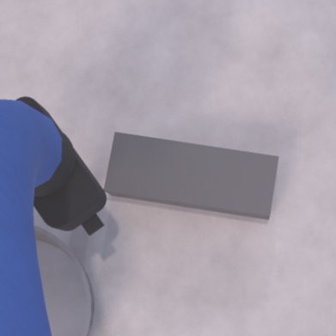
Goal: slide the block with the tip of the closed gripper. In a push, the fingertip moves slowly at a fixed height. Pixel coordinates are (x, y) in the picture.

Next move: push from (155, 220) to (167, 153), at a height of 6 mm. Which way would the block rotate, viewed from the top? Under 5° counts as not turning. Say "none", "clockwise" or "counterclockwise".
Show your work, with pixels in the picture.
In the picture, it goes mostly up.
The center of mass is at (193, 176).
The push's line passes left of the center of mass.
Pushing up, left of the center of mass, turns it clockwise.
Answer: clockwise
